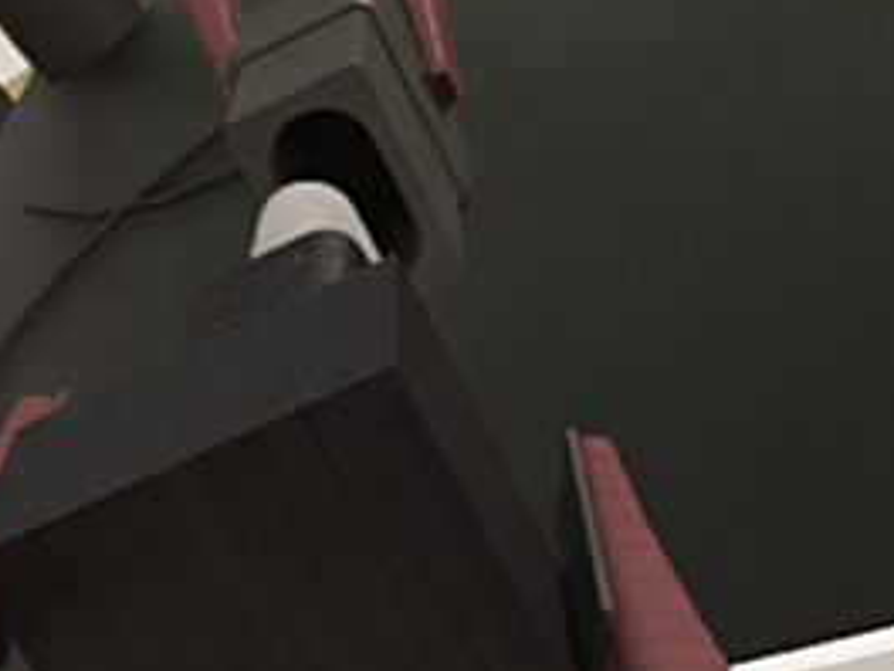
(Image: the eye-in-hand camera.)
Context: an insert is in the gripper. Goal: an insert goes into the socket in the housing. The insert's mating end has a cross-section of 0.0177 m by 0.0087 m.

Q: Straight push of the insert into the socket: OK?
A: Yes. It's lined up and straight, so slide it straight in.
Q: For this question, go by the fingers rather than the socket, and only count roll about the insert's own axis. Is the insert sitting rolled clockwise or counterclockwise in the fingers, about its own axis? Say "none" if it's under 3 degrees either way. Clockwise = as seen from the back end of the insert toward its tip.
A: Counterclockwise
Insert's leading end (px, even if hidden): [333, 271]
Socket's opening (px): [345, 202]
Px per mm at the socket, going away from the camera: 9.9
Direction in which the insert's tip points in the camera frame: [0.03, -0.40, 0.92]
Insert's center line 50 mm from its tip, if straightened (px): [308, 554]
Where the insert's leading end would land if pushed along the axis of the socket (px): [338, 204]
